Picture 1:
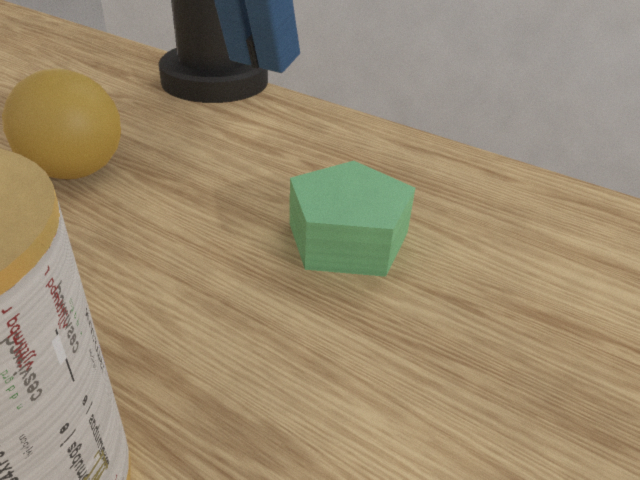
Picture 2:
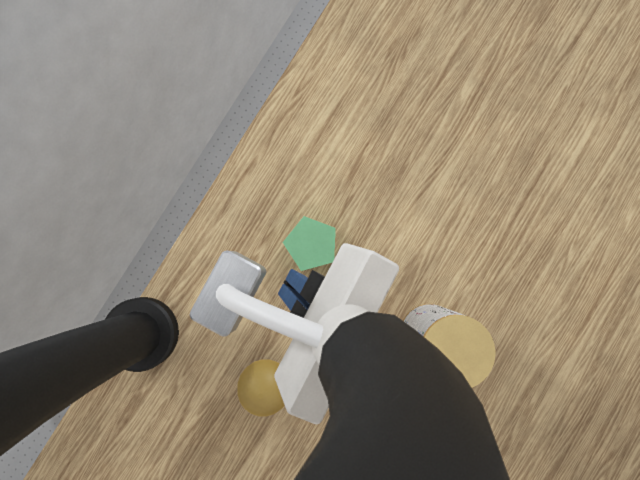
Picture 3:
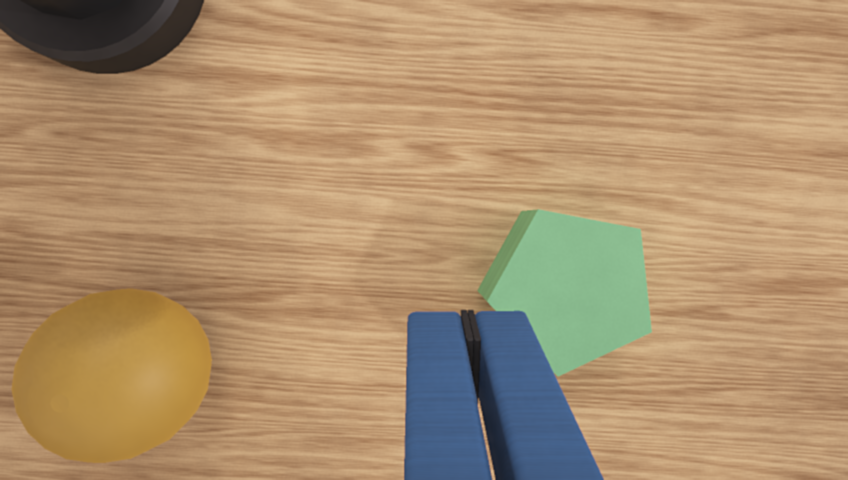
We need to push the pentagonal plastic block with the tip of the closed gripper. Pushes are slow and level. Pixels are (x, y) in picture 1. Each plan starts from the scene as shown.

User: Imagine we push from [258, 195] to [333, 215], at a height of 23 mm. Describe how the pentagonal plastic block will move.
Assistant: It slides, and turns counterclockwise by about 25° (seen from above).

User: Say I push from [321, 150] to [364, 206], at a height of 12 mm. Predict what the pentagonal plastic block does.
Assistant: It slides, and turns clockwise by about 35° (seen from above).

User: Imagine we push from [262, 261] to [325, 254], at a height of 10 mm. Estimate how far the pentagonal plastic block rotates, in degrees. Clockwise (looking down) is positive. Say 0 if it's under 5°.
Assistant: -18

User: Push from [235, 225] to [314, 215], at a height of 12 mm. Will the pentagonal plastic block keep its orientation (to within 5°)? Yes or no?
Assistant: No

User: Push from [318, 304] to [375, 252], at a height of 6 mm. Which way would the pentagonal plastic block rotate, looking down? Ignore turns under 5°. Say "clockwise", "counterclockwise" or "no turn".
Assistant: counterclockwise

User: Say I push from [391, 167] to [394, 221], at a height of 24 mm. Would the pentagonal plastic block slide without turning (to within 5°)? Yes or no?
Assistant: No

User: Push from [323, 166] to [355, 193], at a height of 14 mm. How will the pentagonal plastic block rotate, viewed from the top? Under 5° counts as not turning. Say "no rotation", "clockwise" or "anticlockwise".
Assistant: clockwise

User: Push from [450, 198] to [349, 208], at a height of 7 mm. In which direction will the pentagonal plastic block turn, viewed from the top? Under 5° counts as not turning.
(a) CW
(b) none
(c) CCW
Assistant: c
